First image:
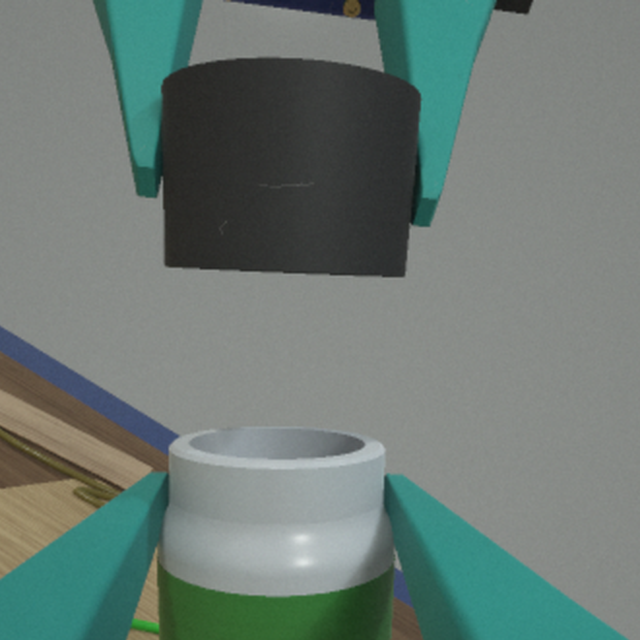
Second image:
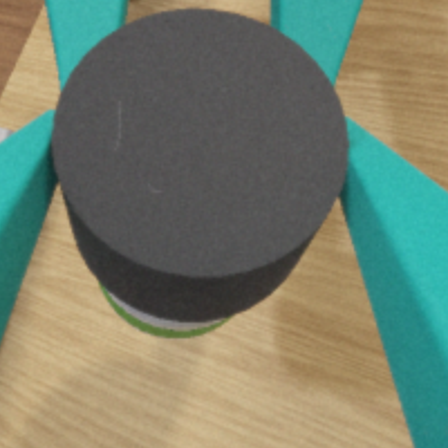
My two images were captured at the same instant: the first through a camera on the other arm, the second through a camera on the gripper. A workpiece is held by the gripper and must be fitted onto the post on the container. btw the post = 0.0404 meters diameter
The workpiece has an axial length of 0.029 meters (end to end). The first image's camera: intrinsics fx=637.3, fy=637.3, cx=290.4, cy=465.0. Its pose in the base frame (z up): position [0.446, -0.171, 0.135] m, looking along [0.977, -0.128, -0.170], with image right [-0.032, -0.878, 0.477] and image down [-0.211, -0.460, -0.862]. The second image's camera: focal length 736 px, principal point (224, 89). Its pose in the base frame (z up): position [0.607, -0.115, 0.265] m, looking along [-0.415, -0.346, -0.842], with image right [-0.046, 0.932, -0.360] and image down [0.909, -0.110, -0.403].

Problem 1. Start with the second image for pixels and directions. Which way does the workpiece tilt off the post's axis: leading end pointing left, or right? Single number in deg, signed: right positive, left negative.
1

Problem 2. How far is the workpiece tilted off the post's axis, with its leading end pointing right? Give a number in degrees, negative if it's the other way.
1

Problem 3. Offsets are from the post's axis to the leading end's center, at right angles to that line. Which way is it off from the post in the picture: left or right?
Left

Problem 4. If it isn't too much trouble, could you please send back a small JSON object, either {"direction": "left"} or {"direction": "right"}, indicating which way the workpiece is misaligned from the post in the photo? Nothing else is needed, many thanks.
{"direction": "left"}

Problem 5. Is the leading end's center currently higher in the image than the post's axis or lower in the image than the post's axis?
lower

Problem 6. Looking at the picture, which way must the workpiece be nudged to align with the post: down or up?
Up

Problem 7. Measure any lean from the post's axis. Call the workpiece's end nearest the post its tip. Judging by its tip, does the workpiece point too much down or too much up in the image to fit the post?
down
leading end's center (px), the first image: (285, 271)
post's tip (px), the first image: (277, 441)
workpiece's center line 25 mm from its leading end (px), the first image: (290, 122)
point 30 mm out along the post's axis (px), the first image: (278, 276)
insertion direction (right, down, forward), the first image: [-0.01, 0.98, 0.21]
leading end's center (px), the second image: (192, 199)
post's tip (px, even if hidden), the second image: (188, 213)
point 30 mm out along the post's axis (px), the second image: (200, 172)
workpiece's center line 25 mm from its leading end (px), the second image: (201, 140)
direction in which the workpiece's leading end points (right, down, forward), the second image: [-0.09, 0.49, 0.87]
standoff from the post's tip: 31.2 mm
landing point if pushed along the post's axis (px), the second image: (181, 237)
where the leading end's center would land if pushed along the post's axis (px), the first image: (283, 436)
